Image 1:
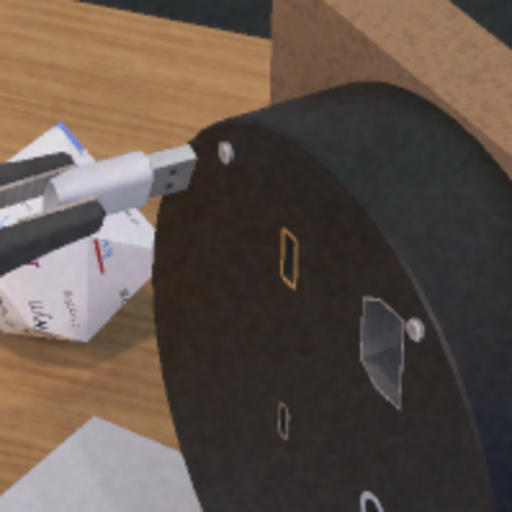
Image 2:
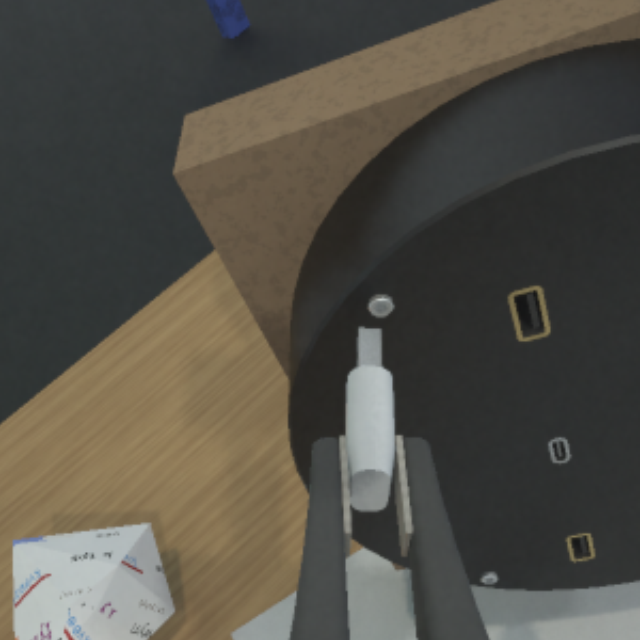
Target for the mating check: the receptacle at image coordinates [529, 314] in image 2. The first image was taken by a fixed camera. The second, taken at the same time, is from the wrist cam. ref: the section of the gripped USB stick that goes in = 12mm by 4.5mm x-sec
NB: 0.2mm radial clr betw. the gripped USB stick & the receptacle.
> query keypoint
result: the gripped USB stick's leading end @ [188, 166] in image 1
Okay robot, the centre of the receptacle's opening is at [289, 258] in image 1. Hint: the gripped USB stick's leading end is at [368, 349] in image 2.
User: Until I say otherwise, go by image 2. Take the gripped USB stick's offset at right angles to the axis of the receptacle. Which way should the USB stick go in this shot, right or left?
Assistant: It should go right.
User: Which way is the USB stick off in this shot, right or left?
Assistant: It's off to the left.
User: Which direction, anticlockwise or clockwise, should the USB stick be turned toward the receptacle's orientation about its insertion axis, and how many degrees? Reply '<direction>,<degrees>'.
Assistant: anticlockwise,21
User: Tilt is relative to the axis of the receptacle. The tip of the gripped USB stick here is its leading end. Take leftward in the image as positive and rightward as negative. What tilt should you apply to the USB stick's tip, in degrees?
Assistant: 2°
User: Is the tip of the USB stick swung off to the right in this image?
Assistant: Yes.
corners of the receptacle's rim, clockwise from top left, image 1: [284, 231], [295, 241], [293, 285], [283, 275]
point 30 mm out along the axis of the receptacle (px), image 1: [175, 296]
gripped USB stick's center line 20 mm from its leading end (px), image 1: [111, 186]
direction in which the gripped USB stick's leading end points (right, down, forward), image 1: [0.83, -0.22, 0.51]
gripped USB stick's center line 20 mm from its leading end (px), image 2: [369, 423]
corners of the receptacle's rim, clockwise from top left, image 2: [513, 296], [537, 289], [545, 332], [522, 338]
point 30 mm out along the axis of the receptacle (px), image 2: [559, 423]
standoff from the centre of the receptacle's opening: 8.2 mm
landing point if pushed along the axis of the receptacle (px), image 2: [366, 322]
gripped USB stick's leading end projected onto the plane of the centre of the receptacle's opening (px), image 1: [219, 157]
